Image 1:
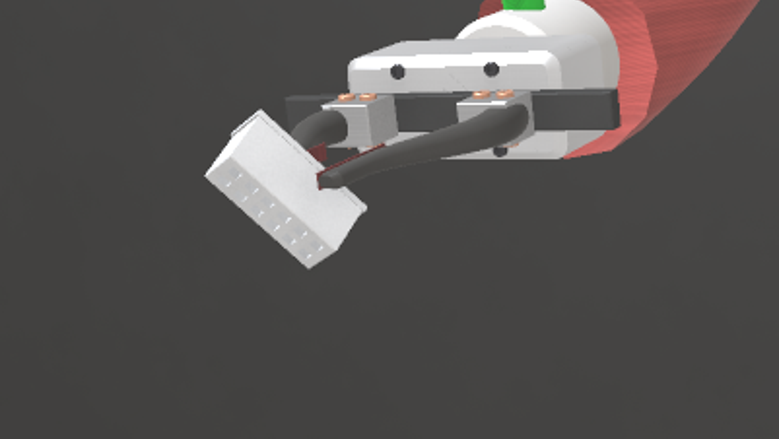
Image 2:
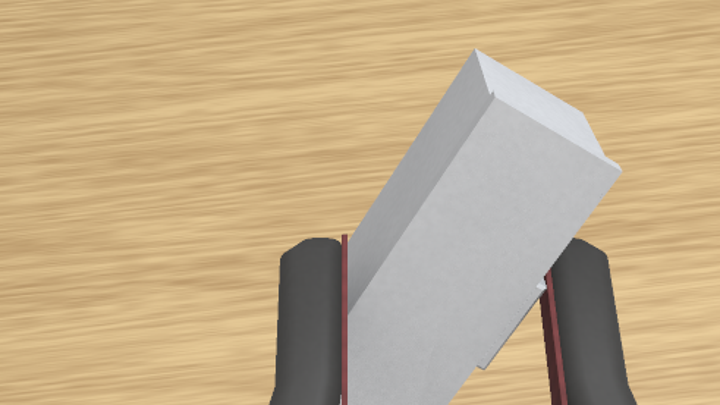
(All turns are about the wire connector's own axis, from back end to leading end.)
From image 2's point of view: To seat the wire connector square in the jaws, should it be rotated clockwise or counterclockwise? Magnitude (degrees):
Counterclockwise, 31 degrees
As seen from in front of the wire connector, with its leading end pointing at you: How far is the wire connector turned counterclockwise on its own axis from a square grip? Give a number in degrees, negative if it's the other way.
31
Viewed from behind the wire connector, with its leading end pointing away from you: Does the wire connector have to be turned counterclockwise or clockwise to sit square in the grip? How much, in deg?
Counterclockwise, 31 degrees
